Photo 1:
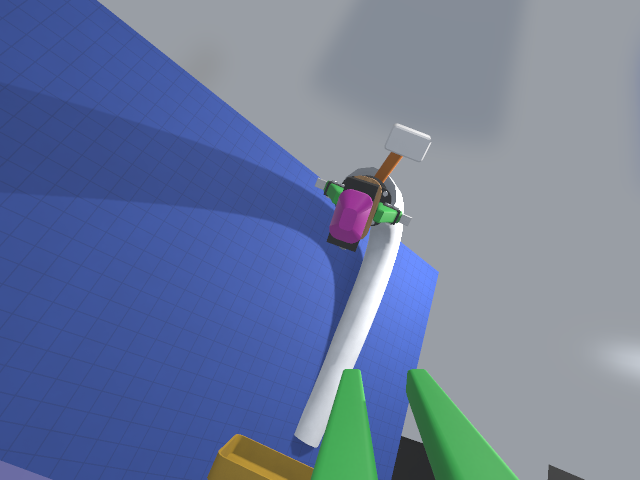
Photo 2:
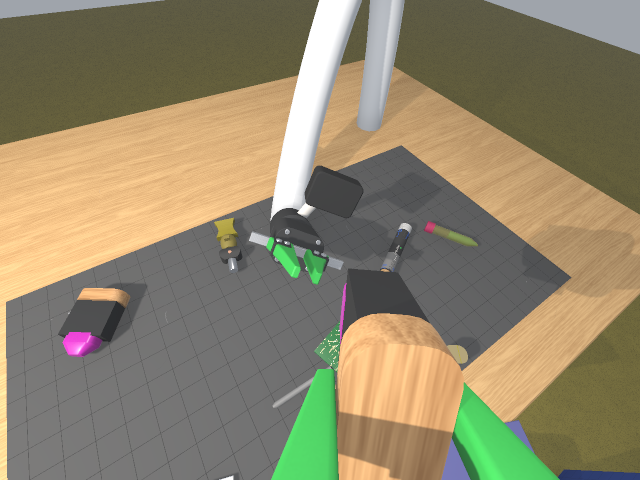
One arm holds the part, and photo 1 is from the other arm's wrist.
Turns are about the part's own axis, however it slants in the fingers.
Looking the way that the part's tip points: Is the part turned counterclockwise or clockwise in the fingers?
Clockwise
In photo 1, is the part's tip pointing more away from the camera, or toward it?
Toward
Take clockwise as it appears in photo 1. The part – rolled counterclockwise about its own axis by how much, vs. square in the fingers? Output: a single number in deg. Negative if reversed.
5
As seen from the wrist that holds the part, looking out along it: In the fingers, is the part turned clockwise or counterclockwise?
Clockwise
